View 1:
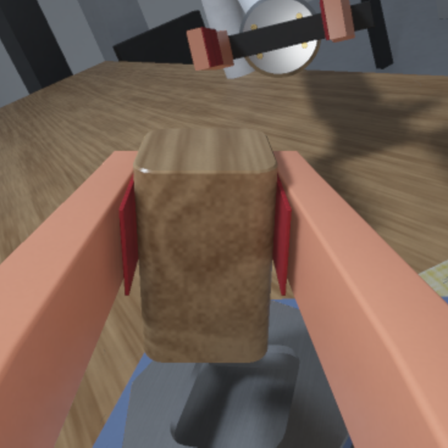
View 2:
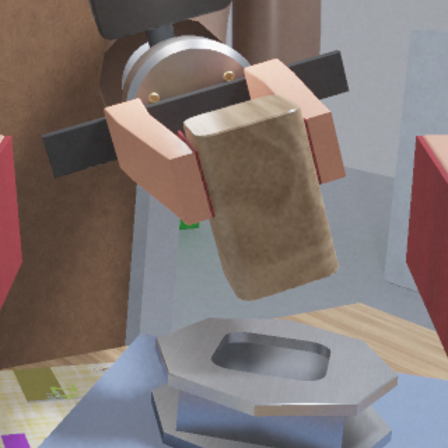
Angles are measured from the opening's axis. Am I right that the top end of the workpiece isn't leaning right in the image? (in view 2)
Yes
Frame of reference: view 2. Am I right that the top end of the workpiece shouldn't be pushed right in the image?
No
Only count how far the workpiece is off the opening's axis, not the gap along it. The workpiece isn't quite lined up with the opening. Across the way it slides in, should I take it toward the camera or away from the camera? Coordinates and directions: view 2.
away
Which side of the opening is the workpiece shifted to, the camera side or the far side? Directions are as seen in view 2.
The camera side, 1.4 mm.
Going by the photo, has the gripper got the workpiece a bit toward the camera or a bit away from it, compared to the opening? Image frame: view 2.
A bit toward the camera, 1.4 mm.
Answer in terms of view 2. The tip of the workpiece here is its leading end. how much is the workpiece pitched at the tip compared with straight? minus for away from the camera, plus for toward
-9°
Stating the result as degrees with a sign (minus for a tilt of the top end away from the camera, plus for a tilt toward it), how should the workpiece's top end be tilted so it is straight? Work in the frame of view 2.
-9°
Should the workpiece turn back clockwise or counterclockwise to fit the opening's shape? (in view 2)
clockwise
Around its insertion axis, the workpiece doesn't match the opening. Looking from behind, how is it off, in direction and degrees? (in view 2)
Counter-clockwise by 22°
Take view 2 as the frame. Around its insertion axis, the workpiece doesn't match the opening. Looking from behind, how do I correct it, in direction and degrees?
Clockwise by 22°
